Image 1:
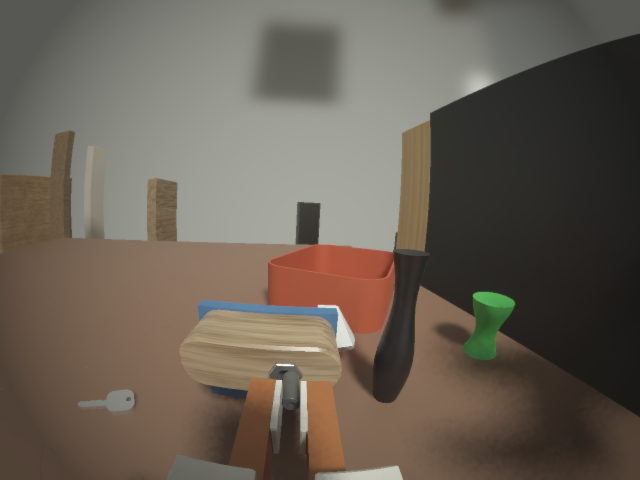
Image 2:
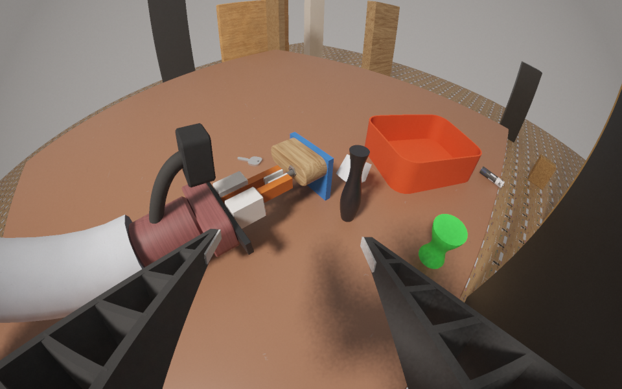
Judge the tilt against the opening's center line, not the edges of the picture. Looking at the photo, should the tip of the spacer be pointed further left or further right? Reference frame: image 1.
It should be pointed further right.

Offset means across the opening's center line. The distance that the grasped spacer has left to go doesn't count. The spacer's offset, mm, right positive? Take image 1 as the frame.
2.3 mm
